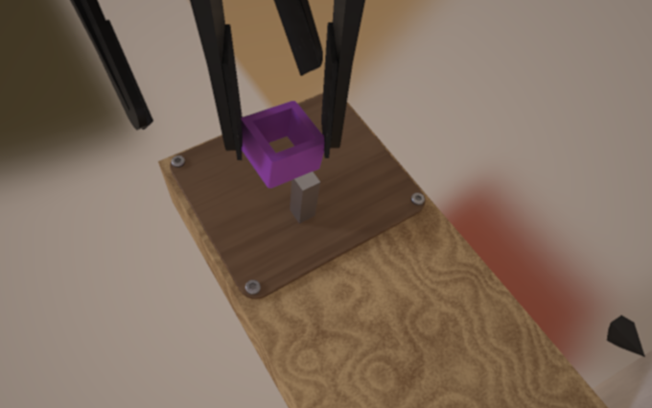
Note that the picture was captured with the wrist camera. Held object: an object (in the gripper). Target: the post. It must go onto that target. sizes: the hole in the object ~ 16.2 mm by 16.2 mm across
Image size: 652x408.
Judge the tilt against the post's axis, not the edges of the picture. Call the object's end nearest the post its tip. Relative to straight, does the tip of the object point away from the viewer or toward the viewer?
toward

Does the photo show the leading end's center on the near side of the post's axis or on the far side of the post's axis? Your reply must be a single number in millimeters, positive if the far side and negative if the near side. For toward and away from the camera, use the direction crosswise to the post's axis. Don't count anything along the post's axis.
-8.1

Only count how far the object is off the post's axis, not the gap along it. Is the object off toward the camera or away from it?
toward

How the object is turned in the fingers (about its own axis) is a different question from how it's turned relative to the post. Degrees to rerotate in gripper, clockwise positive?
+30°

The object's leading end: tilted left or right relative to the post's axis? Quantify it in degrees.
left, 5 degrees

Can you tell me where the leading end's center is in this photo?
(279, 157)

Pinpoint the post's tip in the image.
(306, 178)

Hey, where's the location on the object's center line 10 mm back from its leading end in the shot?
(282, 138)

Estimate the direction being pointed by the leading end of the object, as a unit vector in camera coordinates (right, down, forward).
[-0.14, 0.52, 0.84]

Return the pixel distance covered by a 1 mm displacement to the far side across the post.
1.9

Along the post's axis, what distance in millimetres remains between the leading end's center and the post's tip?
23.9 mm

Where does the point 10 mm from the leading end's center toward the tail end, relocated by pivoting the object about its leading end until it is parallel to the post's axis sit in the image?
(280, 140)

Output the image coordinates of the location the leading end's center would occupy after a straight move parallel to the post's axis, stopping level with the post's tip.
(279, 192)
